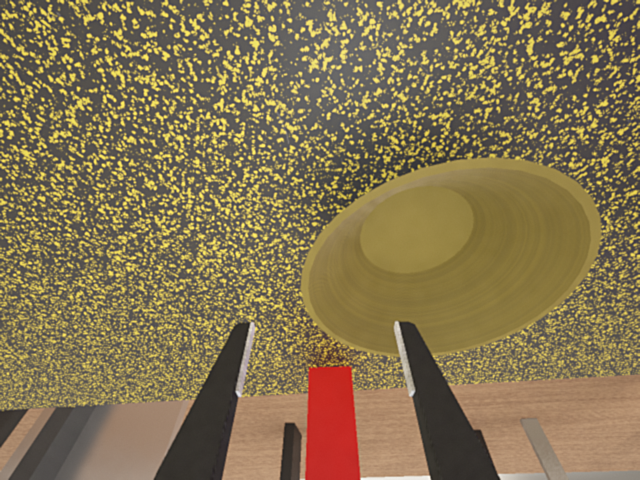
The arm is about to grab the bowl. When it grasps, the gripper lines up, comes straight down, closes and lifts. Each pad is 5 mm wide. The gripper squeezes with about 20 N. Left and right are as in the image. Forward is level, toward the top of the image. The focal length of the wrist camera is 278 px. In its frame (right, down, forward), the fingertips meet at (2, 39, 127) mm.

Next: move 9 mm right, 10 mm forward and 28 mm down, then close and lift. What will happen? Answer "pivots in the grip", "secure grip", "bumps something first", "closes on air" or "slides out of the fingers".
pivots in the grip

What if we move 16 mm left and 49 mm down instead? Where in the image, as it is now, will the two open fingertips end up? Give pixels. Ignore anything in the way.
(243, 252) and (351, 251)

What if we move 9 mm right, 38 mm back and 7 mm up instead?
(280, 377) and (401, 377)
